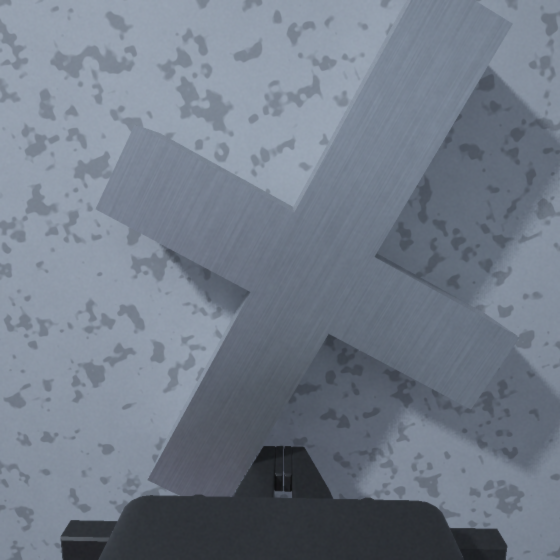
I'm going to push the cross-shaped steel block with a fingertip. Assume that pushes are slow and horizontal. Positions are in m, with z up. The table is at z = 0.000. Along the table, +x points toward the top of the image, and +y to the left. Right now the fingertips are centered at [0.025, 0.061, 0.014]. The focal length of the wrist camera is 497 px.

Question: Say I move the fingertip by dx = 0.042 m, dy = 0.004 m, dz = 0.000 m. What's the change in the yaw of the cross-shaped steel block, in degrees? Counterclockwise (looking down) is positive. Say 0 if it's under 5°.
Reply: -19

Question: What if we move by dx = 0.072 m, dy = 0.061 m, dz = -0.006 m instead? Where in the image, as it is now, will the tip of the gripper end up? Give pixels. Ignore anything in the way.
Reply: [70, 213]
